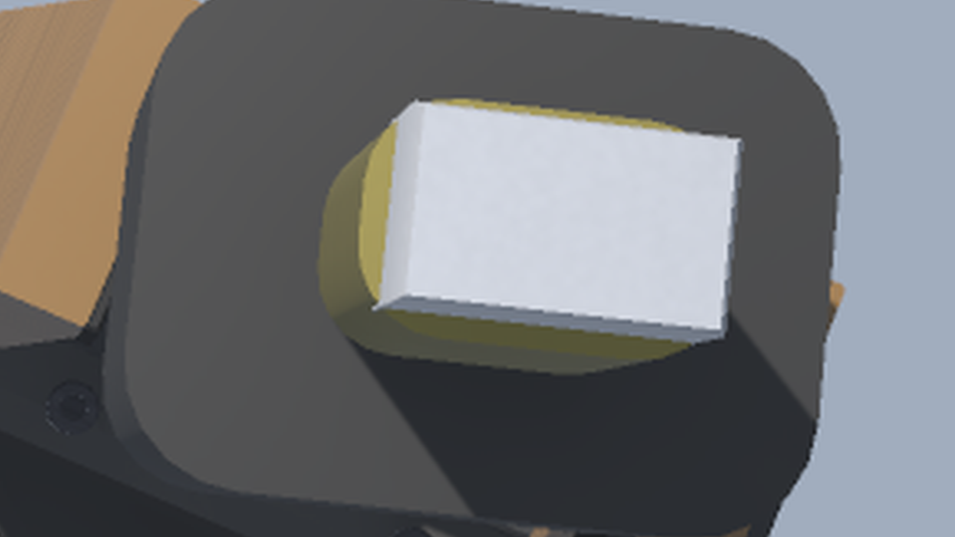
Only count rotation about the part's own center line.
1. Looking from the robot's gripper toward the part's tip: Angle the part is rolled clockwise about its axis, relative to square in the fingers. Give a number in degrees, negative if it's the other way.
17

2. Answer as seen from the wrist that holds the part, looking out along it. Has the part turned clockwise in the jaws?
Yes

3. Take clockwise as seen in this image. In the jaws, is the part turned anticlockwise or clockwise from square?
Anticlockwise

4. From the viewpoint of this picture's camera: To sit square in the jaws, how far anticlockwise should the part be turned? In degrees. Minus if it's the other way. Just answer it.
-17
